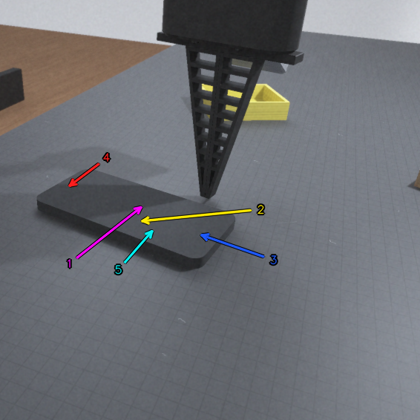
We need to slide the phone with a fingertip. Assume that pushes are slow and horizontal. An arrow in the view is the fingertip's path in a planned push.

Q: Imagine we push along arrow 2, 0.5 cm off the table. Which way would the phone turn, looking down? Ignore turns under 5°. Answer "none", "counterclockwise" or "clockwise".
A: clockwise
